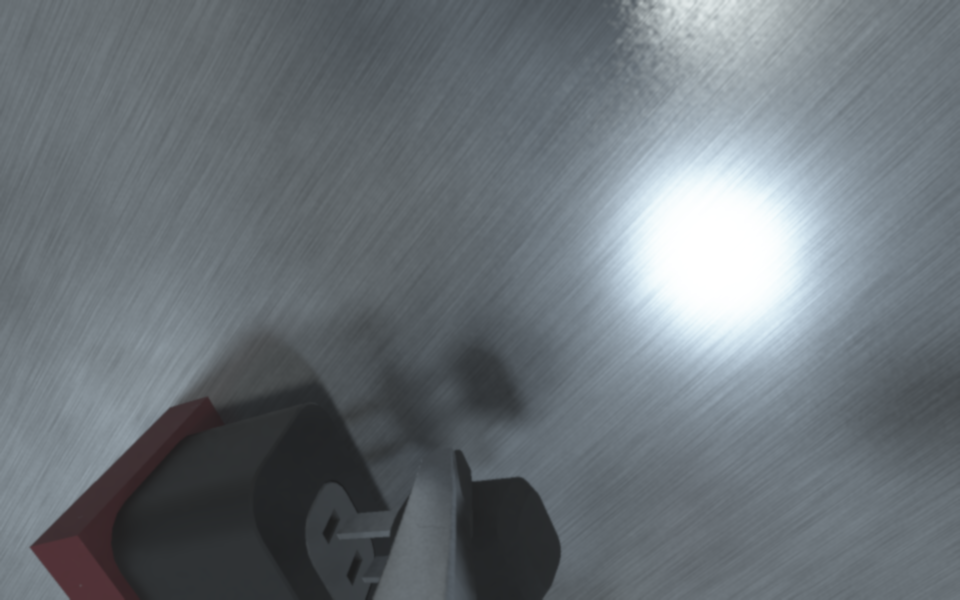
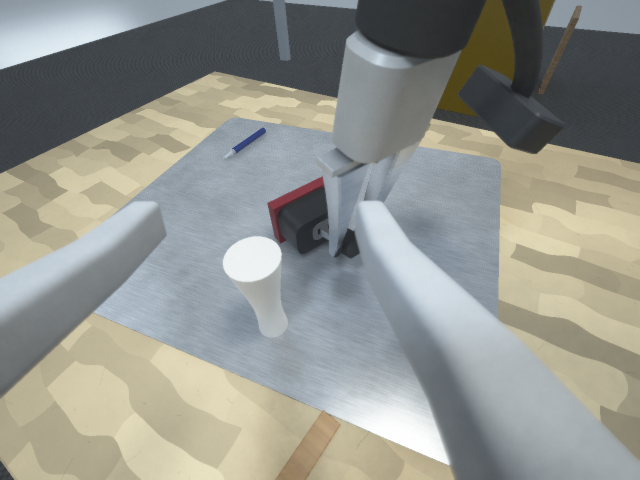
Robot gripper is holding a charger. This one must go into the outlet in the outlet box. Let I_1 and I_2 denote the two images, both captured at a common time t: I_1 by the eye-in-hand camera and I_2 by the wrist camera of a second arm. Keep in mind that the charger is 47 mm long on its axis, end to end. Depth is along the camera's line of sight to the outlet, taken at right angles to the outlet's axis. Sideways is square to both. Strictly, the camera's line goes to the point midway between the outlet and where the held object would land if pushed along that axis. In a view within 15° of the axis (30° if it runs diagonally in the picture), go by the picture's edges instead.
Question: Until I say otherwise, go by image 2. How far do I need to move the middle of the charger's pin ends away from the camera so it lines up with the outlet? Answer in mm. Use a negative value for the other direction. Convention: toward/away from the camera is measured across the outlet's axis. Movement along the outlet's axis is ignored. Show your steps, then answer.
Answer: Image 2: tip at [326, 230], outlet at [324, 228]
Image 1: tip at [356, 548], outlet at [343, 546]
Let g be the gap along the axis, d the offset away from image 2's camera, and s the offset downward in image 2
s ≈ -0.7 mm
In image 2 it looks 2.5 mm out along the axis: 0.82 g + 0.57 d = 2.5
In image 1 it looks 0.9 mm across the axis (down is positive): -0.93 d + 0.36 s = 0.9
Solving: g = 3.9 mm, d = -1.2 mm
Answer: +1.2
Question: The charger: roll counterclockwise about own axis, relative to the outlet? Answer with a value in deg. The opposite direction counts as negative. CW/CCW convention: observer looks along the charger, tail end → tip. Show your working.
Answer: Across its tip, its midline runs from [321, 233] to [331, 227]
Matched to the outlet, that would run from [321, 233] to [331, 226]
So it's rolled about 2° clockwise
Answer: -2
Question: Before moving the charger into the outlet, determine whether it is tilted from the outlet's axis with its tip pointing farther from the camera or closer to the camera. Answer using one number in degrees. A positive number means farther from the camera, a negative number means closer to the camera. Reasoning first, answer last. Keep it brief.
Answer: If it were straight, the charger would be seen about 56° from end-on
It's seen about 46° from end-on
Its tail end leans 56 - 46 = 10° closer to the camera, so its tip points farther from the camera
Answer: +10
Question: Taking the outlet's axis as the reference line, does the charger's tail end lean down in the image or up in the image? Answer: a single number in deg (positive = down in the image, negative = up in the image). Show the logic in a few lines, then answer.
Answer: Tip at [326, 230]
30 mm back along its center line: [346, 241]
If it were straight, that would be at [345, 247]
The difference has a component of 5.1 px up in the image
At about 1.06 px/mm, that's 5.1 / 1.06 = 4.8 mm
Its tail end leans asin(4.8 / 30) = 9° that way, so its tip points down in the image
Answer: -9
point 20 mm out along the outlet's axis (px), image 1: [421, 530]
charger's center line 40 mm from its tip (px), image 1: [510, 540]
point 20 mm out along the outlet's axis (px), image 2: [336, 240]
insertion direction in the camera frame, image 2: [-0.60, -0.57, 0.56]
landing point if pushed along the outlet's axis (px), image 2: [324, 227]
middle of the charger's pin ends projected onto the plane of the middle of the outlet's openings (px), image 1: [341, 551]
